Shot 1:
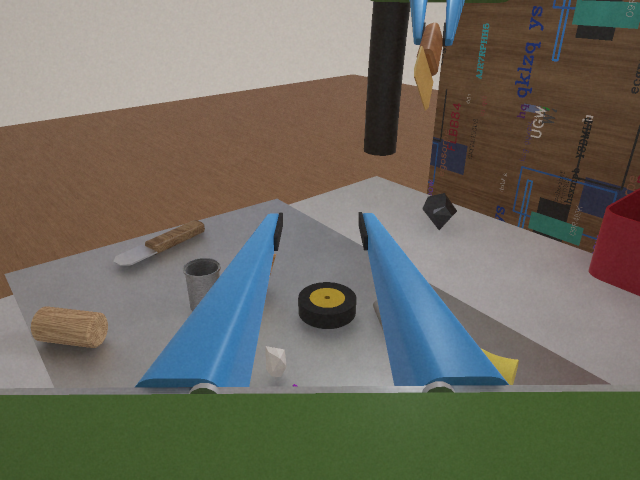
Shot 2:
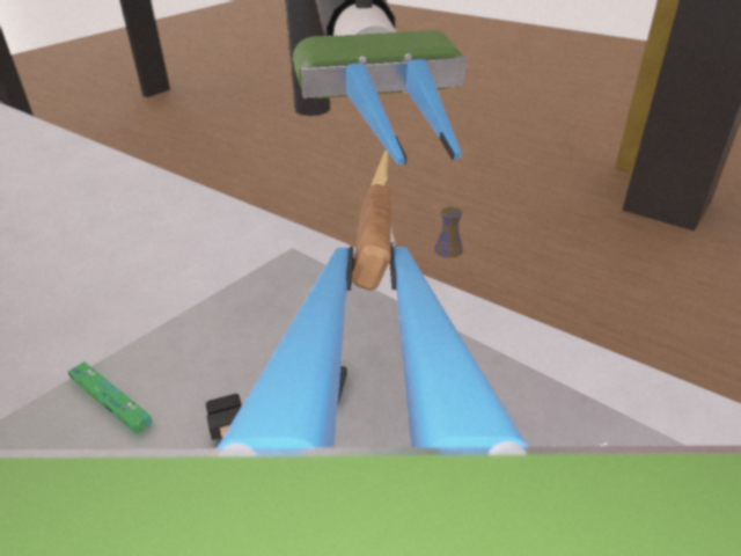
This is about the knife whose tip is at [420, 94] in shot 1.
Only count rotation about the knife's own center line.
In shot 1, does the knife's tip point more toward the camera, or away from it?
toward

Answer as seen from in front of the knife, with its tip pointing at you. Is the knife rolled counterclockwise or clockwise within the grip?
counterclockwise

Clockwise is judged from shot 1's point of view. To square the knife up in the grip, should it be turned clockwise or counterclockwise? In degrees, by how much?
22° clockwise
